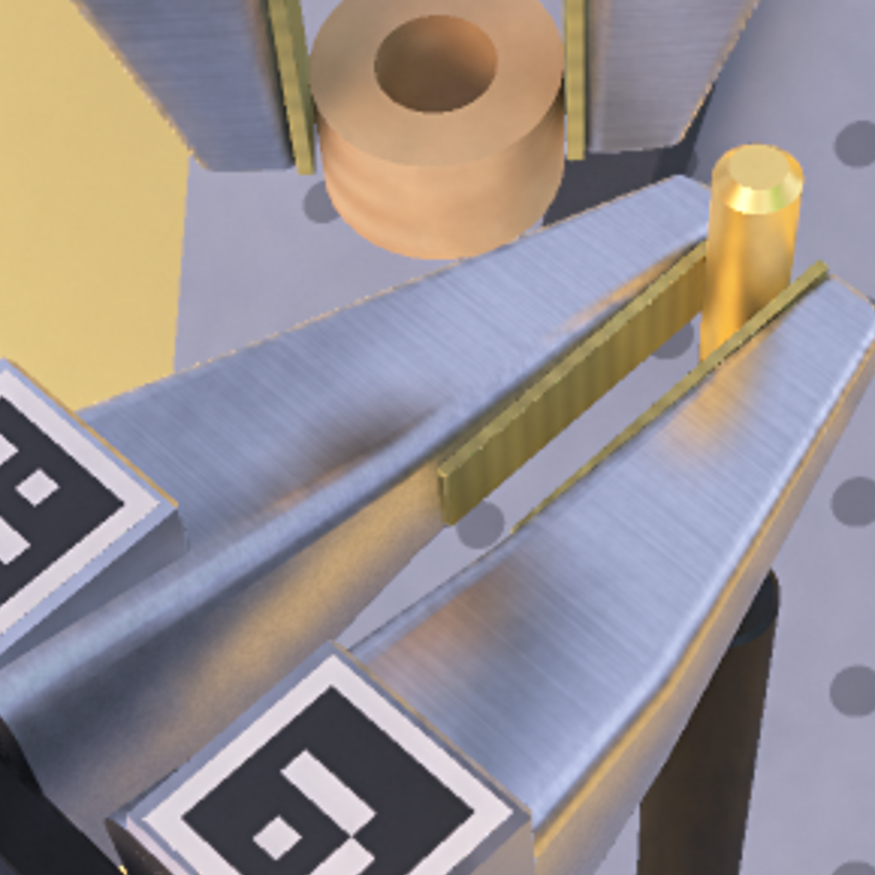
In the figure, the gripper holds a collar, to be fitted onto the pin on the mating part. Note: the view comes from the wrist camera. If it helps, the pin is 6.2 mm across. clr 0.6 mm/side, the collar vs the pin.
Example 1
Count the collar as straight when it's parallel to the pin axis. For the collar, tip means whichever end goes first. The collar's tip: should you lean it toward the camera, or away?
toward

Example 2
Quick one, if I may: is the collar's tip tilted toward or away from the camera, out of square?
Away

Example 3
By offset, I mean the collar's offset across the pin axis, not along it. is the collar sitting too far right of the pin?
no

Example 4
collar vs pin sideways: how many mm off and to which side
20.5 mm, left

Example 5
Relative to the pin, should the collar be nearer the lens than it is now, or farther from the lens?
Farther
